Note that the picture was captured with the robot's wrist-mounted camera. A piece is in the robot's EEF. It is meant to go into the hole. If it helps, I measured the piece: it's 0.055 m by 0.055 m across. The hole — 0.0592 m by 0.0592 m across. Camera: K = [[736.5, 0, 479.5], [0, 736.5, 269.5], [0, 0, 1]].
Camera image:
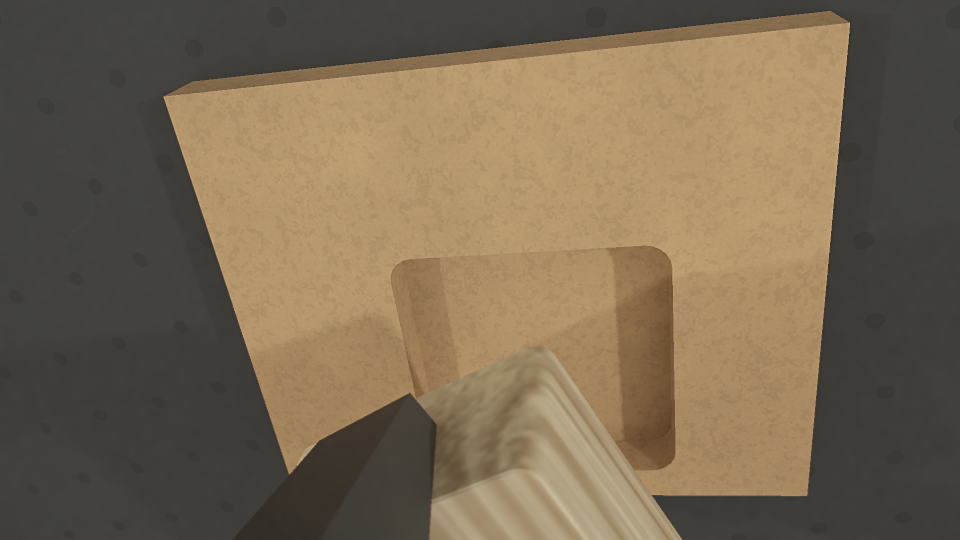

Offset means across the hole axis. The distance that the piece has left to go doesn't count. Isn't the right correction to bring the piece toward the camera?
Yes
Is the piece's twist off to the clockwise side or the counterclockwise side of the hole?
counterclockwise
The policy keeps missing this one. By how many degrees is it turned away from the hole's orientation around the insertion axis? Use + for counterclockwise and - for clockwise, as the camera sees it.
25.3°
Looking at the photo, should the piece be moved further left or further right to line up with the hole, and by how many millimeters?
Further right, 5 mm
